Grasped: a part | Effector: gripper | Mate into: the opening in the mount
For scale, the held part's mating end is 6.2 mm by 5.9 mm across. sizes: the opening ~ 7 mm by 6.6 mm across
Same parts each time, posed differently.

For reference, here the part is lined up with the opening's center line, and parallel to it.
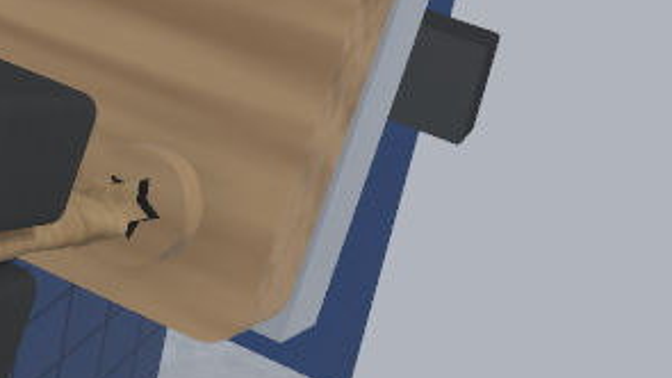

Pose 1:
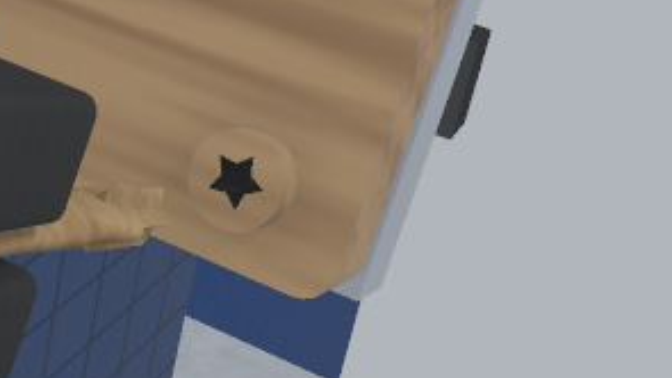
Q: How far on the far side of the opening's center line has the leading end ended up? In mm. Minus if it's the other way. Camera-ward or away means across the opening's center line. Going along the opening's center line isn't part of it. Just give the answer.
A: 1
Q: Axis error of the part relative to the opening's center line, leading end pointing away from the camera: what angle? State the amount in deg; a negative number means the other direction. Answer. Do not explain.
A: -7
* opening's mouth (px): (235, 180)
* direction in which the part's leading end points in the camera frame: [0.43, 0.08, 0.90]
